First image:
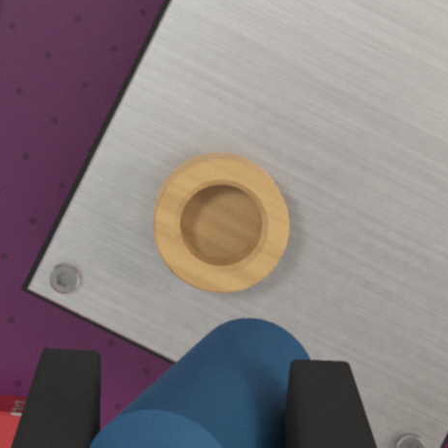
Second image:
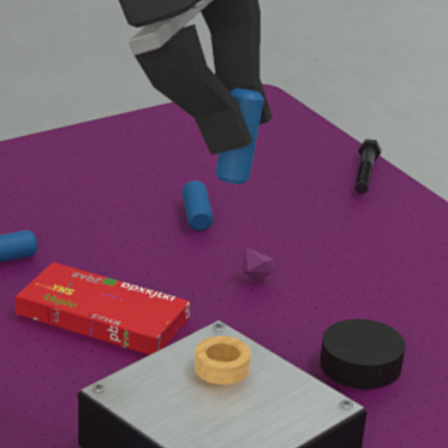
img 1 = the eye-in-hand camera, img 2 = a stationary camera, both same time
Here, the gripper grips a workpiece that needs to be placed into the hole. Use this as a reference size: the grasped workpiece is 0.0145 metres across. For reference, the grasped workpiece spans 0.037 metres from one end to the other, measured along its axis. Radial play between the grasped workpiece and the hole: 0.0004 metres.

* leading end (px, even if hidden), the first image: x=257, y=377
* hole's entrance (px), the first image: x=221, y=226
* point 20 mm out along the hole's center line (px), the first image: x=226, y=249
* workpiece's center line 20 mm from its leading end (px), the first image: x=208, y=435
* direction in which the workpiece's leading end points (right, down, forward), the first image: [0.33, -0.04, 0.94]
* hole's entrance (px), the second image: x=223, y=351
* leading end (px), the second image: x=231, y=181
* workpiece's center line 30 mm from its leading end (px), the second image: x=243, y=108
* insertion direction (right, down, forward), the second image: [-0.01, 0.80, 0.60]
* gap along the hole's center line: 85.3 mm
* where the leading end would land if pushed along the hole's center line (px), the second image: x=221, y=350
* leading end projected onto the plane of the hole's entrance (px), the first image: x=221, y=231
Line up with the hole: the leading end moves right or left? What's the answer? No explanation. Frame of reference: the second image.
right
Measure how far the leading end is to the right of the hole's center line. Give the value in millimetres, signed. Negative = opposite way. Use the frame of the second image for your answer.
-0.8
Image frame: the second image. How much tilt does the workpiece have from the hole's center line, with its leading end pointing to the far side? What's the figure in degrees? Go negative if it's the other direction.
-17
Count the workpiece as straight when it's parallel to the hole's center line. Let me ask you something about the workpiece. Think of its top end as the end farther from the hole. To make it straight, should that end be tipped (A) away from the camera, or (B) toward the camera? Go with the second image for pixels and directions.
B
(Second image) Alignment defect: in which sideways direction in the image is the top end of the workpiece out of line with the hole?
Right
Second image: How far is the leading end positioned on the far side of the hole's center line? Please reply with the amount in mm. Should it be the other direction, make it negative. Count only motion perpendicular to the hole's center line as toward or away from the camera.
0.2
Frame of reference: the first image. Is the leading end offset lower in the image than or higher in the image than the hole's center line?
lower
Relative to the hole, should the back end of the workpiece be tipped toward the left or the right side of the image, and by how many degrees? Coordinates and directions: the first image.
Toward the right side, 18 degrees
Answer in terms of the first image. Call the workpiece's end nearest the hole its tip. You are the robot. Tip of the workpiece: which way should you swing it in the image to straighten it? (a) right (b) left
b
